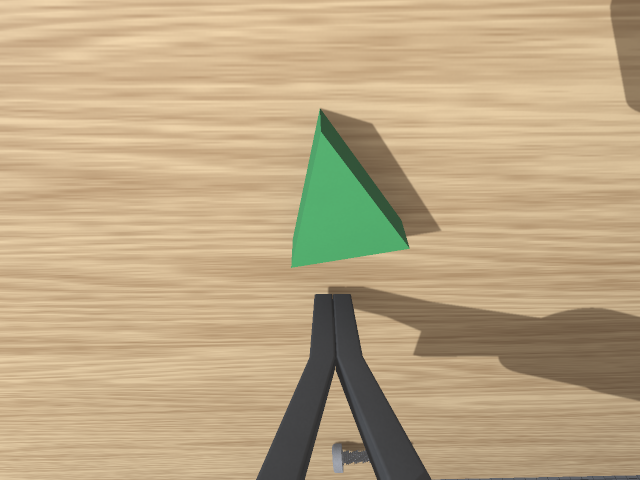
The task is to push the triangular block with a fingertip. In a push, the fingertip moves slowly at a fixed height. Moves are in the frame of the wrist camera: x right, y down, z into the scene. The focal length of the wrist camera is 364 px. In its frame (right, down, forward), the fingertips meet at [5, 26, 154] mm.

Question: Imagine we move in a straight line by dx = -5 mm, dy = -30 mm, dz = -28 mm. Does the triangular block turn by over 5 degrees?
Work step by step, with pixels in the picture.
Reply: The push goes from [332, 302] to [321, 228].
In the picture, it goes mostly up.
The center of mass is at [340, 209]. Projected to the push's height, it's at [339, 205].
The push's line passes left of the center of mass.
Pushing up, left of the center of mass, turns it clockwise.
Answer: Yes
